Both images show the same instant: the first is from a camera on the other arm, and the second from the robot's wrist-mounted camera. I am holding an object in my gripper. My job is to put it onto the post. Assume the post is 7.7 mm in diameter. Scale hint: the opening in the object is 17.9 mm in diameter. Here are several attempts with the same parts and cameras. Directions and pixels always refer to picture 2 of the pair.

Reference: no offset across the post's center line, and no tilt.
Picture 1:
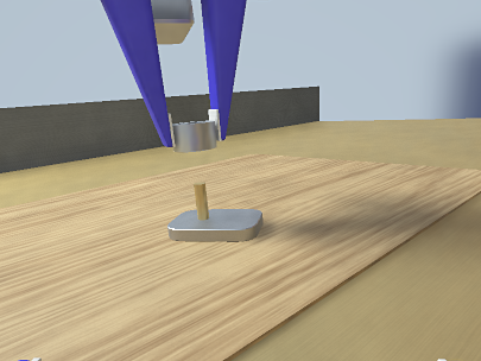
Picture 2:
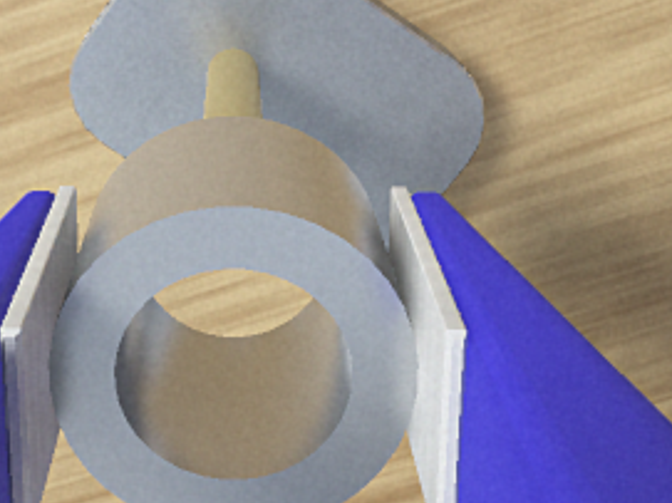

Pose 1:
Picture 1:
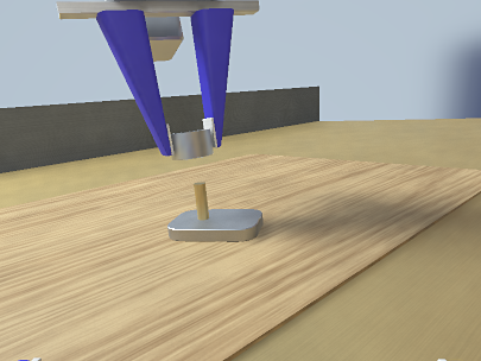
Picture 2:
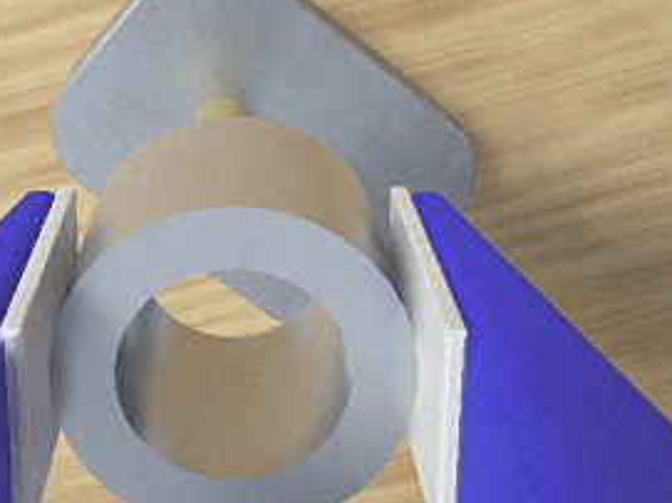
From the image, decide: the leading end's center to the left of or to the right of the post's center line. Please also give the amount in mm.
0.7 mm right
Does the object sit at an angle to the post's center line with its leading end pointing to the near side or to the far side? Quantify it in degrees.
3.5° to the far side
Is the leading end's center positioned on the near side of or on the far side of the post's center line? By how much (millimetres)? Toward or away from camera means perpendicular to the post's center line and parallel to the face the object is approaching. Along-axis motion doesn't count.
7.9 mm to the near side
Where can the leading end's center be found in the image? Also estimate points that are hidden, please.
(233, 252)
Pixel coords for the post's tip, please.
(225, 221)
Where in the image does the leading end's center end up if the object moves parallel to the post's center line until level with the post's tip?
(229, 160)

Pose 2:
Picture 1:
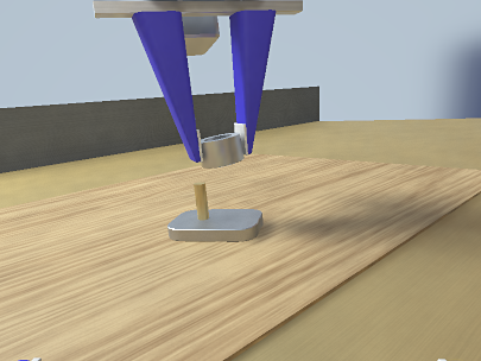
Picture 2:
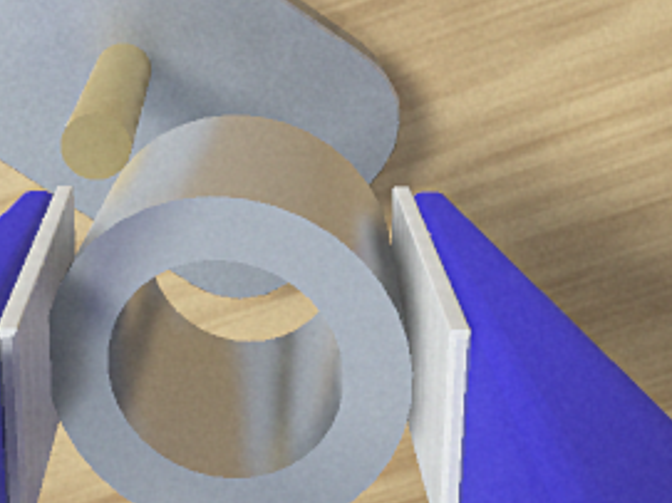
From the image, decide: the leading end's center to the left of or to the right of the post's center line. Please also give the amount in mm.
16.3 mm right
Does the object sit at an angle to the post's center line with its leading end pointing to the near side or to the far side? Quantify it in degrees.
0.0°
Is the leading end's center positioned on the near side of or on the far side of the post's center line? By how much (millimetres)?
2.7 mm to the far side
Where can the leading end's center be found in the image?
(242, 254)
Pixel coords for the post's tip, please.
(95, 146)
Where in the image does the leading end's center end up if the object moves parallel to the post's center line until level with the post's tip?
(240, 190)
